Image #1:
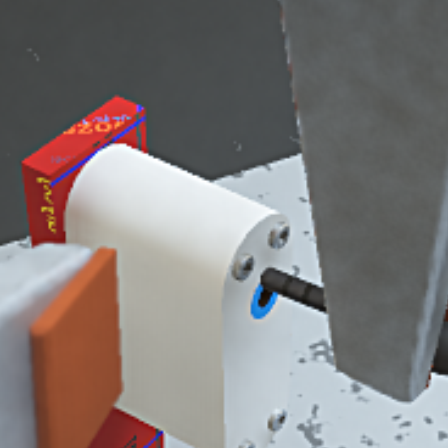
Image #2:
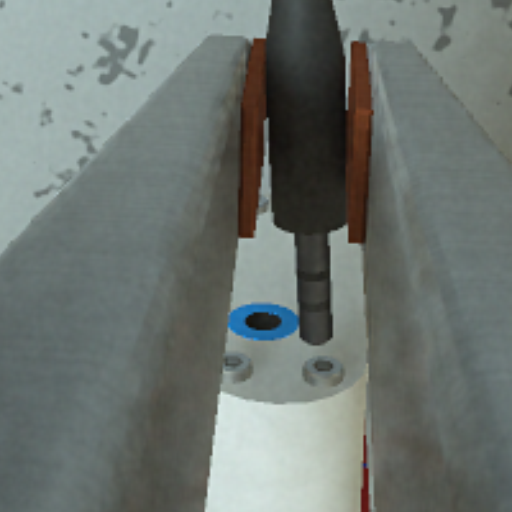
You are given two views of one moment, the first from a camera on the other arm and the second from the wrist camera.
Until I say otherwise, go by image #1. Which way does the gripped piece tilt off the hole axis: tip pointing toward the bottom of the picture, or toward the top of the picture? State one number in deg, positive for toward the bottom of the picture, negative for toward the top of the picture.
+3
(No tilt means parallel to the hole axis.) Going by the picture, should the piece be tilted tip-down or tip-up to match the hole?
tip-up
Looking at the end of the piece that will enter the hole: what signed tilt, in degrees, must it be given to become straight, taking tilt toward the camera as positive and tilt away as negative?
-3°
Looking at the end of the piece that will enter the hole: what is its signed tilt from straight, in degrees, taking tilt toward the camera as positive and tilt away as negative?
3°
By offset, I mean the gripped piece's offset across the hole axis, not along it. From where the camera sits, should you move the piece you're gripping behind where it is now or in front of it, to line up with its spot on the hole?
Behind
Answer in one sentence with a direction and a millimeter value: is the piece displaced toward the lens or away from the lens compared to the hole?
It is displaced 11 mm toward the lens.
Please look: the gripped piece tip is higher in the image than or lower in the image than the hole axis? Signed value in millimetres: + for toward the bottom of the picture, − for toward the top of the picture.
-3
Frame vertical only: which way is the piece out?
Toward the top
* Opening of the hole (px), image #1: (265, 295)
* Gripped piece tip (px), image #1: (264, 276)
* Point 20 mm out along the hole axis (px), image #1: (370, 344)
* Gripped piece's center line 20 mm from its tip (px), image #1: (378, 322)
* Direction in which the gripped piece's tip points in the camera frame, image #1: [-0.87, -0.35, 0.33]
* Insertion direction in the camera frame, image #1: [-0.84, -0.39, 0.38]
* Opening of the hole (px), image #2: (263, 321)
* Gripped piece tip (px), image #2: (316, 339)
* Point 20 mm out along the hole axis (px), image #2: (265, 158)
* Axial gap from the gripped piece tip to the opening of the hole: 4 mm
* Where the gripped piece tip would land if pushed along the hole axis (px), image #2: (315, 371)
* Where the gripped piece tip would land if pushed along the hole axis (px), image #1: (243, 267)
